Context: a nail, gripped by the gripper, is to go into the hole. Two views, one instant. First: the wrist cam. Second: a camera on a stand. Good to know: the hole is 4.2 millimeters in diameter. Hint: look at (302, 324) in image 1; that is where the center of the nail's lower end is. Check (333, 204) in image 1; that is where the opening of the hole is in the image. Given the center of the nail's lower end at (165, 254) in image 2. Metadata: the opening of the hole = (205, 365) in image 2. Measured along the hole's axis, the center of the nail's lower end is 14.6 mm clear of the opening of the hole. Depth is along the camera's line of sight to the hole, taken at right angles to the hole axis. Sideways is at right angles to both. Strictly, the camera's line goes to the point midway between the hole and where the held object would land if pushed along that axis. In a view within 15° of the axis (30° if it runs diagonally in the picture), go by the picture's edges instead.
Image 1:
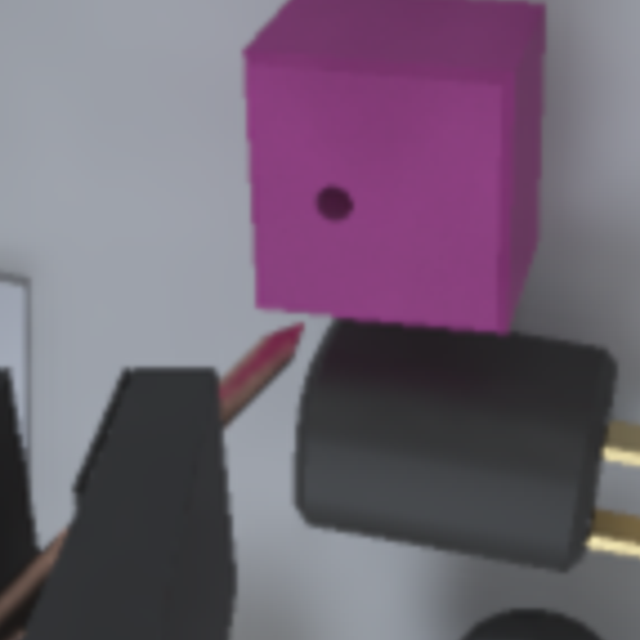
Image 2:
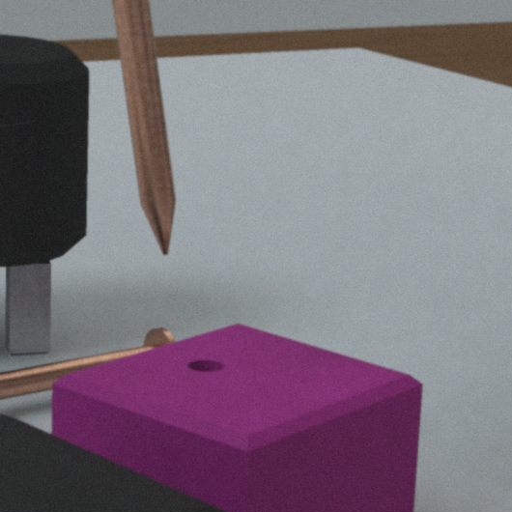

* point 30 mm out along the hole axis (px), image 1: (256, 330)
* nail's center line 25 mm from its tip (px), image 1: (180, 446)
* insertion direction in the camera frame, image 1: [0.13, -0.48, 0.87]
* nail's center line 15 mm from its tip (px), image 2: (146, 118)
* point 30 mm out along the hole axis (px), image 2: (215, 108)
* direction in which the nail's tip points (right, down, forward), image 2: [0.10, 0.98, 0.17]
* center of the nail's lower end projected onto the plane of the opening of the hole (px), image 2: (161, 380)
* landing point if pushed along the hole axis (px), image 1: (336, 264)
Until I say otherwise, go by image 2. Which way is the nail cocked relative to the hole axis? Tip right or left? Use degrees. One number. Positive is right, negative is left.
9
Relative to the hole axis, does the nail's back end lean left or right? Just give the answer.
left
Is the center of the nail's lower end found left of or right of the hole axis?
left
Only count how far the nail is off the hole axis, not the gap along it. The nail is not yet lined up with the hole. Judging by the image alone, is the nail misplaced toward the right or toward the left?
Toward the left
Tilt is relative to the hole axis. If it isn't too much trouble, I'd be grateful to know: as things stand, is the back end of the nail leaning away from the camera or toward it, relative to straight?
Away
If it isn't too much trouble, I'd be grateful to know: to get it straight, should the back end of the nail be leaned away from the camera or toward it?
Toward
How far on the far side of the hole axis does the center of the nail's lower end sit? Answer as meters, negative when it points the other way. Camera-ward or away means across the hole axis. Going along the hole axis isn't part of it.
-0.0054
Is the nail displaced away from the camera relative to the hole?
No
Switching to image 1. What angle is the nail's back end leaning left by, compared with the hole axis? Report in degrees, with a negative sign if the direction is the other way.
10
